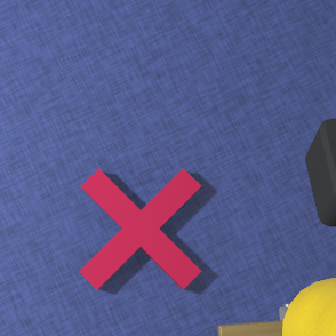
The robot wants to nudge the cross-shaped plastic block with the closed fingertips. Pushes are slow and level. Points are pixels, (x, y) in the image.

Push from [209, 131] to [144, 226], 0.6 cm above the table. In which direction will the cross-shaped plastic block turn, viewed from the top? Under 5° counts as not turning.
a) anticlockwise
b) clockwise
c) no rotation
c

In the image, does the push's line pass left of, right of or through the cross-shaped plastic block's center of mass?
Through it

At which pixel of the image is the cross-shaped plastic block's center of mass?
[140, 229]

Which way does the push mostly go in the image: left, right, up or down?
down
